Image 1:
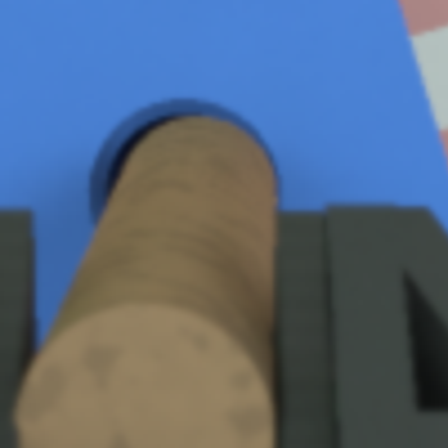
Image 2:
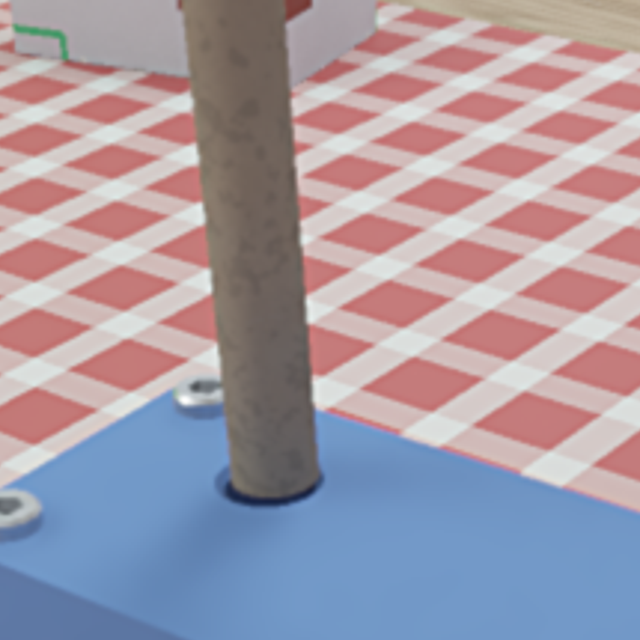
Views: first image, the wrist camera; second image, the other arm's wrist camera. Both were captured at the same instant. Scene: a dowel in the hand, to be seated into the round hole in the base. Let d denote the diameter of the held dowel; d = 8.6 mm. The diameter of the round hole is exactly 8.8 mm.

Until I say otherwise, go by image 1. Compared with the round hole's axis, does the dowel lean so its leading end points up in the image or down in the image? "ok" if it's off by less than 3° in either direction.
ok

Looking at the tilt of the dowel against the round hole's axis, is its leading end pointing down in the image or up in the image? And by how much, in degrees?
down, 1°

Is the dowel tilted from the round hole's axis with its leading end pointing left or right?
right

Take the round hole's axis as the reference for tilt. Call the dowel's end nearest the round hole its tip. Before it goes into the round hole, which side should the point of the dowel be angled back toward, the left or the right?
It should be angled back toward the left.

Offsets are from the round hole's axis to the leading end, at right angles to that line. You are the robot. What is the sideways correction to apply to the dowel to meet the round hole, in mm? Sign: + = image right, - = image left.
-0.8 mm

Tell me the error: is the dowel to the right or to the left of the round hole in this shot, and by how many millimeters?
To the right, 0.8 millimeters
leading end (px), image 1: (198, 194)
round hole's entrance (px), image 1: (184, 194)
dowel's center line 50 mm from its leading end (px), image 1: (167, 329)
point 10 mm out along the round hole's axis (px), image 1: (184, 218)
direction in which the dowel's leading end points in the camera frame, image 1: [0.03, -0.13, 0.99]
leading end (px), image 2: (275, 474)
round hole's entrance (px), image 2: (269, 480)
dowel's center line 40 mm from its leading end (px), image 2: (238, 60)
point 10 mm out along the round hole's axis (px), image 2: (264, 385)
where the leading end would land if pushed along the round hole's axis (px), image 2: (275, 477)
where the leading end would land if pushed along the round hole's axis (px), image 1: (198, 193)
